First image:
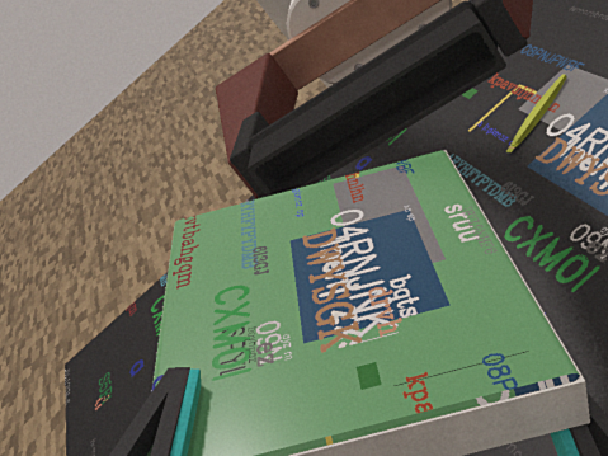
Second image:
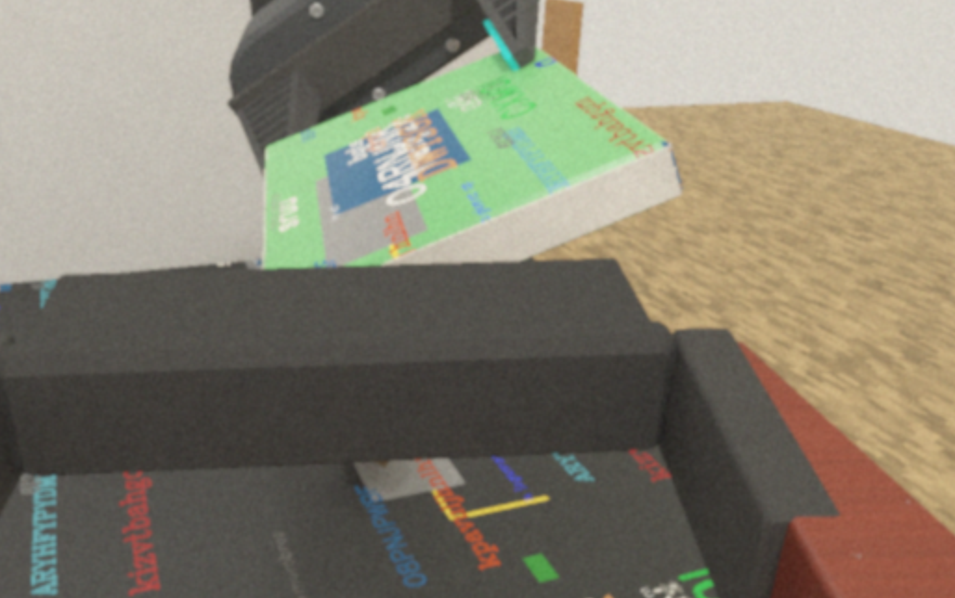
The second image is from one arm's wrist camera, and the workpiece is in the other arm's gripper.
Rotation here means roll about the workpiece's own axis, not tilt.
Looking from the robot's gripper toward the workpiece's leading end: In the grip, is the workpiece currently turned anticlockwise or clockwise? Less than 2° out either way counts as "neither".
anticlockwise
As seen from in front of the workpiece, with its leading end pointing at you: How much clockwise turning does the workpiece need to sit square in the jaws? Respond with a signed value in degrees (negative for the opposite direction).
-14
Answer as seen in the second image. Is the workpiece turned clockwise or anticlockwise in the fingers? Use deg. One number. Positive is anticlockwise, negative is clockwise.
-14
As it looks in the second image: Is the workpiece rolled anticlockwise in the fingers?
no
